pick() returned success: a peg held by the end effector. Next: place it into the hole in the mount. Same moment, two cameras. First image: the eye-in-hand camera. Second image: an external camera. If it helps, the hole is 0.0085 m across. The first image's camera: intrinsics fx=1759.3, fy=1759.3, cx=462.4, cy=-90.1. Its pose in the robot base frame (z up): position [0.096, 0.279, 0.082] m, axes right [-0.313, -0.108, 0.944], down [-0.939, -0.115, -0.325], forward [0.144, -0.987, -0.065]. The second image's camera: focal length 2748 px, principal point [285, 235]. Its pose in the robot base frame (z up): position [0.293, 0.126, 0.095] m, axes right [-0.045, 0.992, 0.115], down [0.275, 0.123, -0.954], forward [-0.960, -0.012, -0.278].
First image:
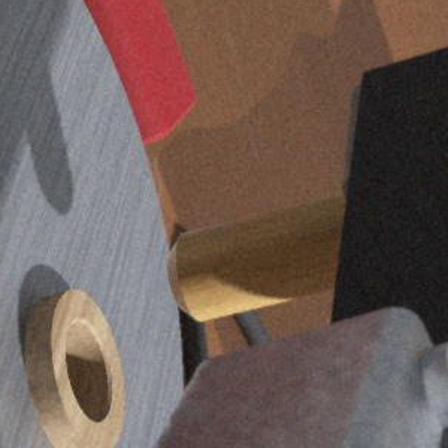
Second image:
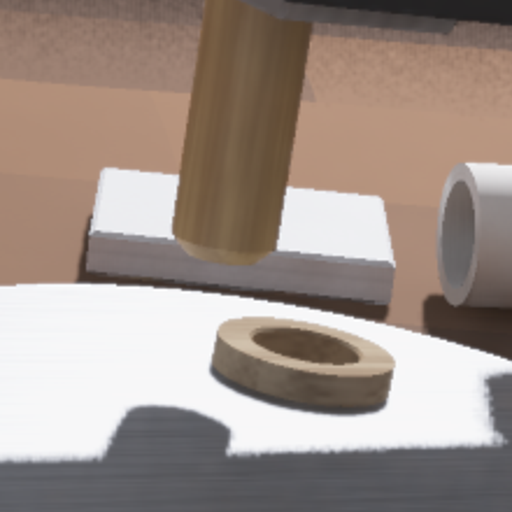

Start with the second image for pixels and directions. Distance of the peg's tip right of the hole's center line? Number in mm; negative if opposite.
-7.7
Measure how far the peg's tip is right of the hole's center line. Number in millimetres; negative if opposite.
-7.7
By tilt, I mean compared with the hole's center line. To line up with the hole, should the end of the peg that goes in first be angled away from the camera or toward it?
away
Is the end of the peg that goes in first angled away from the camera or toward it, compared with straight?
toward
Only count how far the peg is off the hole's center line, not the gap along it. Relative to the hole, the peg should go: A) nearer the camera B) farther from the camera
B
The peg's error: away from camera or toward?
Toward the camera.
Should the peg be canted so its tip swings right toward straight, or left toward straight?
Left
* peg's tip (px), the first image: [178, 280]
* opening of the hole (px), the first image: [89, 369]
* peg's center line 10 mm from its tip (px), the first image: [282, 255]
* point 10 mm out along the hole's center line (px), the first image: [195, 340]
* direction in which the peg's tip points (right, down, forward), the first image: [-0.96, 0.25, 0.11]
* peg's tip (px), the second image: [221, 256]
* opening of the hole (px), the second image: [306, 345]
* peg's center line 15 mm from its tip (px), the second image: [251, 60]
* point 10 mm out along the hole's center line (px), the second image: [331, 222]
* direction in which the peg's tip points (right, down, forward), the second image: [-0.15, 0.97, 0.20]
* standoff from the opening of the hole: 7.0 mm
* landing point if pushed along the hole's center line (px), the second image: [204, 344]
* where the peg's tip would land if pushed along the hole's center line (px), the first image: [108, 299]
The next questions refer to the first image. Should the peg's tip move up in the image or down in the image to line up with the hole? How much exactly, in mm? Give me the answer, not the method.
down, 5.5 mm
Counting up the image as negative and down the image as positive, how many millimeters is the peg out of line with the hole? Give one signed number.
-5.5 mm
